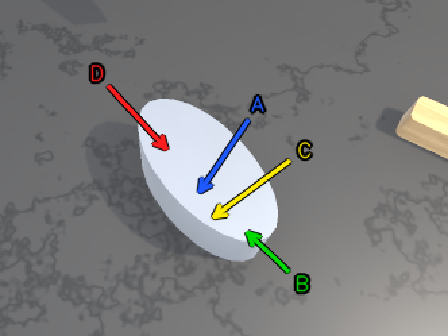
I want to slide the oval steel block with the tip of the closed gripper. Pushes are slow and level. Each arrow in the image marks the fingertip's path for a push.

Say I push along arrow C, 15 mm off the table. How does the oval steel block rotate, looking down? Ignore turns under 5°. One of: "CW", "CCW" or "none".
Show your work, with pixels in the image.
The push goes from [288, 161] to [214, 216].
In the image, it goes mostly left.
The center of mass is at [201, 179].
The push's line passes below the center of mass.
Pushing left, below the center of mass, turns it clockwise.
Answer: CW
